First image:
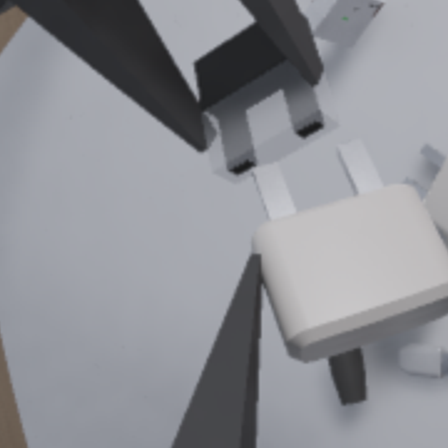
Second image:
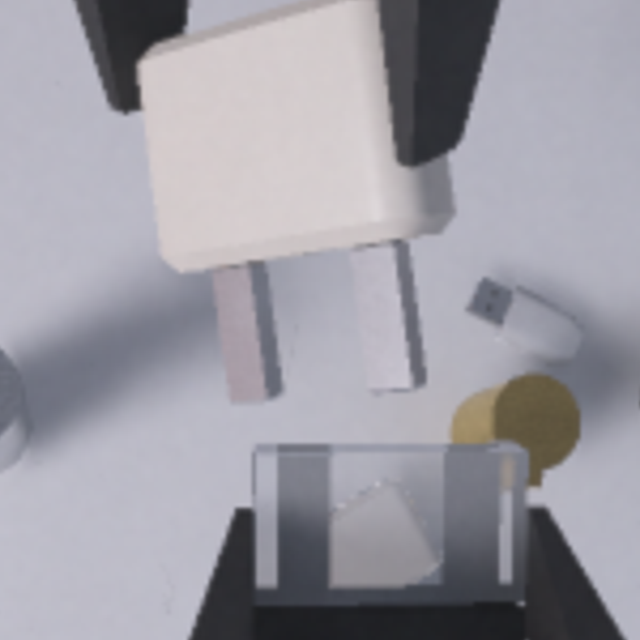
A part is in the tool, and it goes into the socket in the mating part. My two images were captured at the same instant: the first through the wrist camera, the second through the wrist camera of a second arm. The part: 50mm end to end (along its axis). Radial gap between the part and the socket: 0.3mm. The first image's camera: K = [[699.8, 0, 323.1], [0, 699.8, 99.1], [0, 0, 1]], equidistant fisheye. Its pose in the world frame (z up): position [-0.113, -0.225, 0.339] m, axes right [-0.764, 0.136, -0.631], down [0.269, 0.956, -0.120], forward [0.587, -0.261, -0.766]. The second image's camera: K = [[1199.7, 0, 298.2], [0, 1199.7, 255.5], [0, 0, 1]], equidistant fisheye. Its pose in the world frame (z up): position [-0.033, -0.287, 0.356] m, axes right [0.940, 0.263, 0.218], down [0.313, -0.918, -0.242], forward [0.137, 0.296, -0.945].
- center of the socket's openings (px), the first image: [275, 149]
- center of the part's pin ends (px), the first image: [306, 156]
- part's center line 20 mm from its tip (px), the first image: [333, 220]
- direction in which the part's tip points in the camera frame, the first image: [-0.33, -0.70, 0.63]
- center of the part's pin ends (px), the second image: [325, 396]
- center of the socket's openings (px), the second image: [388, 448]
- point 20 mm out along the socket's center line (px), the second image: [388, 294]
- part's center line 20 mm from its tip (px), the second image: [304, 243]
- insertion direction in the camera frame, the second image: [0.00, 1.00, -0.05]
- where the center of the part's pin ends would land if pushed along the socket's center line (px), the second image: [325, 448]
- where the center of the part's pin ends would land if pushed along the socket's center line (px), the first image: [300, 134]
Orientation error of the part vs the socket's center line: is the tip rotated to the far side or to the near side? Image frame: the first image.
far side
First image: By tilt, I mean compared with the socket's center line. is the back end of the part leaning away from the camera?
no
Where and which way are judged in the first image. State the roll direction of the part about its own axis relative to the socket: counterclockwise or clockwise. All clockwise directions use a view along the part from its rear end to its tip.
clockwise
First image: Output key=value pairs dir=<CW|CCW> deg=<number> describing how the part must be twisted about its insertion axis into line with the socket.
dir=CCW deg=34.4
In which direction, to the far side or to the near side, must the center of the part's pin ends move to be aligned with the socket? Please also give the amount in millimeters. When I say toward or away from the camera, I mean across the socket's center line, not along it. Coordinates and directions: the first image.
3.9 mm to the far side
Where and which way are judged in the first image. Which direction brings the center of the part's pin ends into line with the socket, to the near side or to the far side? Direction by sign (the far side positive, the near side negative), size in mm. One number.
3.9
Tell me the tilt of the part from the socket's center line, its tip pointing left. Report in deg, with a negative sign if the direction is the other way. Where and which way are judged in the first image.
6.3
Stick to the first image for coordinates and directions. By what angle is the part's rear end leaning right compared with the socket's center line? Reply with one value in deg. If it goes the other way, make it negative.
6.3
